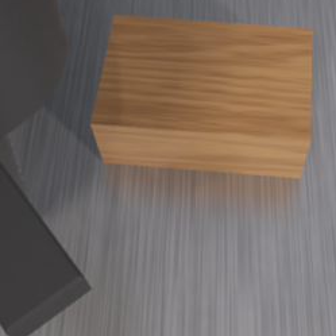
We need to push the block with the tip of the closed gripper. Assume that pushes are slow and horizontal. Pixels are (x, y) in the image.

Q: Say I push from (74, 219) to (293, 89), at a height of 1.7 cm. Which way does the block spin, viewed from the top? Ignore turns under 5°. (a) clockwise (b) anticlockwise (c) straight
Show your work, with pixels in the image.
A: In the image, it goes mostly right.
The center of mass is at (206, 96). Projected to the push's height, it's at (206, 87).
The push's line passes below the center of mass.
Pushing right, below the center of mass, turns it counterclockwise.
Answer: b
